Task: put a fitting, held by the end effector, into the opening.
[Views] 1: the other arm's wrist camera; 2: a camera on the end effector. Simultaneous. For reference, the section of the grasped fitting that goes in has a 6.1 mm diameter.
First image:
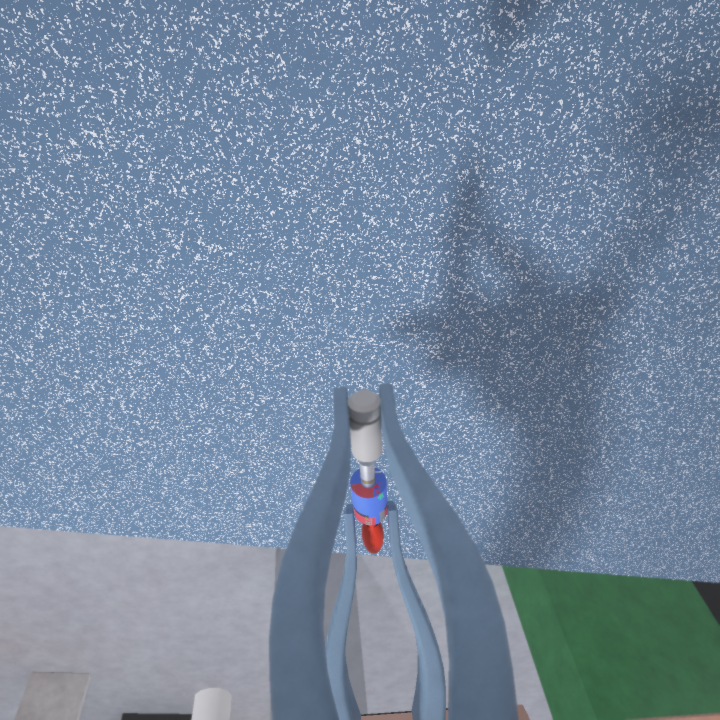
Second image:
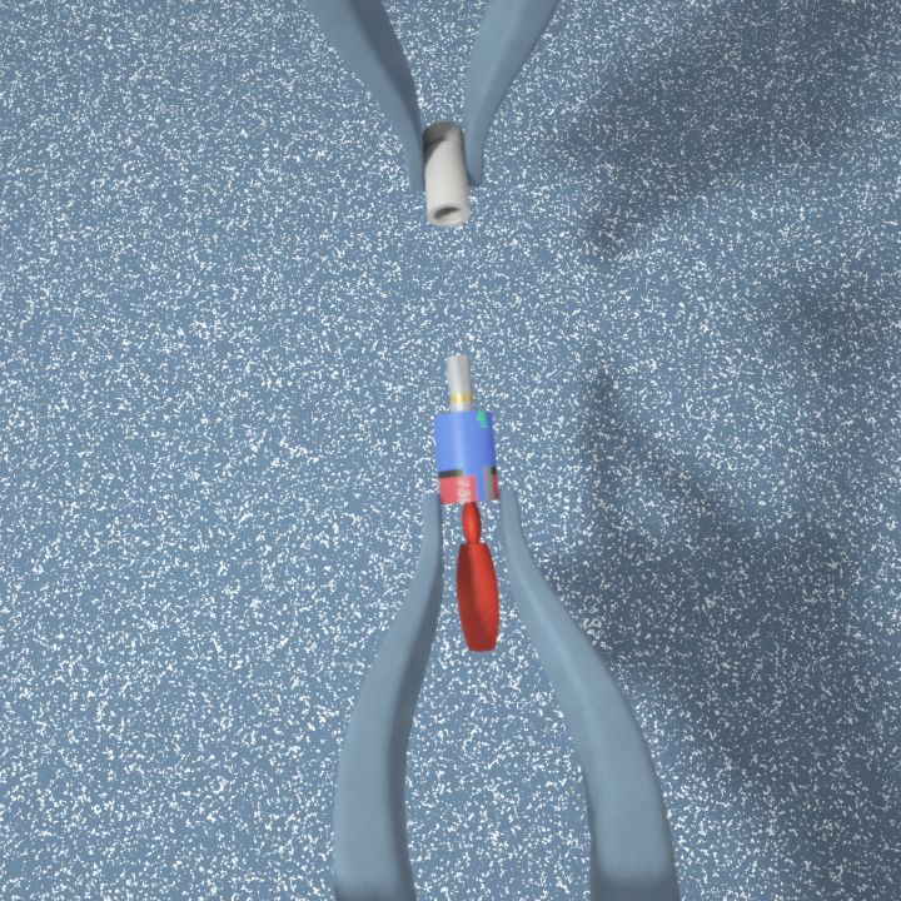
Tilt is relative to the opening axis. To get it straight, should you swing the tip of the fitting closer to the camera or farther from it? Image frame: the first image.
farther

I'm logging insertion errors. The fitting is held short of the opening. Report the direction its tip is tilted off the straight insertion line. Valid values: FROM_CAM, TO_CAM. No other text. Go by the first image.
TO_CAM

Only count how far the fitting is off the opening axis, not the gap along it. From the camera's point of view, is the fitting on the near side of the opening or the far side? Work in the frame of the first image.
The far side.

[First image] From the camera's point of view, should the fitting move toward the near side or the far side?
Toward the near side.

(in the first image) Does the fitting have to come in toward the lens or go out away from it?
in
